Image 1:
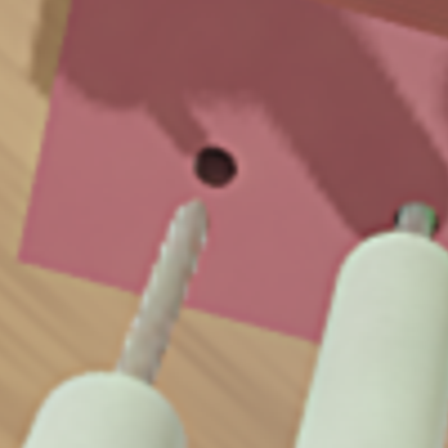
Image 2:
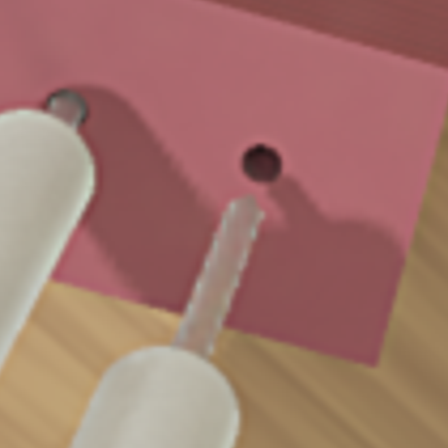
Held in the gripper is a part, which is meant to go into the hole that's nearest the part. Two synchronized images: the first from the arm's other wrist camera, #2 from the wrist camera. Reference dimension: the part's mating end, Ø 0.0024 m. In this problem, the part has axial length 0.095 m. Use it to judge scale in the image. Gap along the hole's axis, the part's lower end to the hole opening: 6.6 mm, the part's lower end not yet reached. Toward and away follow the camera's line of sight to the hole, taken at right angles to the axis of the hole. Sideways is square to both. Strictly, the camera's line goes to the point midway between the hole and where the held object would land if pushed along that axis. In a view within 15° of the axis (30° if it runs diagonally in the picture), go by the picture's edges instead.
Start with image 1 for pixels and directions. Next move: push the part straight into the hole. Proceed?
Yes. It's lined up and straight, so guide it straight in.
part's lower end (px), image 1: (199, 201)
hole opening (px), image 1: (214, 167)
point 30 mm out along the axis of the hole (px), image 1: (149, 342)
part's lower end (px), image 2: (251, 196)
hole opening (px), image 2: (261, 164)
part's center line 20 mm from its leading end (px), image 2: (209, 304)
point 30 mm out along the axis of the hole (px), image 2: (198, 326)
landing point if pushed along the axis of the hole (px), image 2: (263, 164)
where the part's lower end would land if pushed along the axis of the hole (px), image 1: (212, 167)

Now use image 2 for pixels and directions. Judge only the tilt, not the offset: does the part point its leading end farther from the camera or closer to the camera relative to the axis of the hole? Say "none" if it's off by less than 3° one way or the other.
none

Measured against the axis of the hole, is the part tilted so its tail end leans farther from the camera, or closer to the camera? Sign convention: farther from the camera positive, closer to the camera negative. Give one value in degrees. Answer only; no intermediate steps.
-0.3
